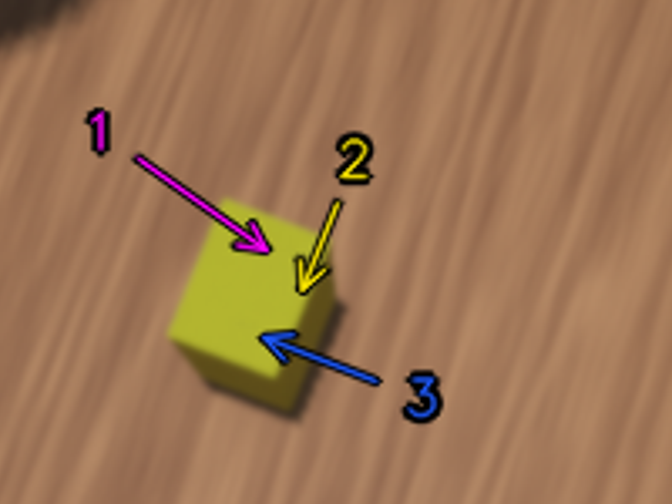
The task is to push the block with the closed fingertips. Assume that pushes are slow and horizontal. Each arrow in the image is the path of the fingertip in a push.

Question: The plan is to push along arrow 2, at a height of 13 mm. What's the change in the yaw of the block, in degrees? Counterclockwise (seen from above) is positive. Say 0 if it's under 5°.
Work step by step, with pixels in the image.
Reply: The push goes from (337, 202) to (302, 289).
In the image, it goes mostly down.
The center of mass is at (259, 313). Projected to the push's height, it's at (262, 320).
The push's line passes right of the center of mass.
Pushing down, right of the center of mass, turns it clockwise.
Answer: -26
